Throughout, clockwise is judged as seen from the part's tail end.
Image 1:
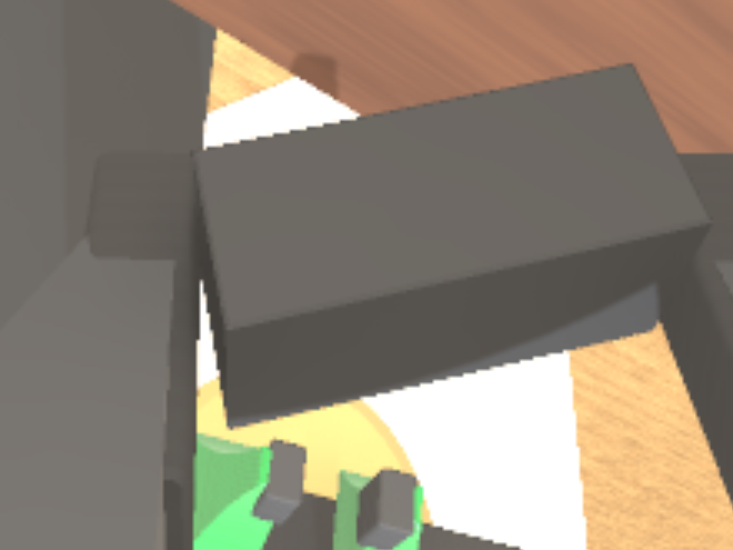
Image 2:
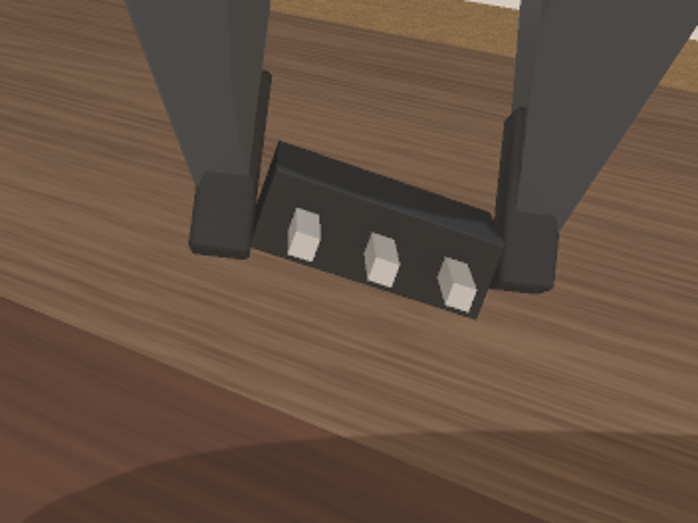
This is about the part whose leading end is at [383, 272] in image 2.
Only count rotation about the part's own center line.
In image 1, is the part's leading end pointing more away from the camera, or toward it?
away
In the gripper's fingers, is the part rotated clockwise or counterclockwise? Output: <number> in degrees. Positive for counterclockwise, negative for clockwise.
12
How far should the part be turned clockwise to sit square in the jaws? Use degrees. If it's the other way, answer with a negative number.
12
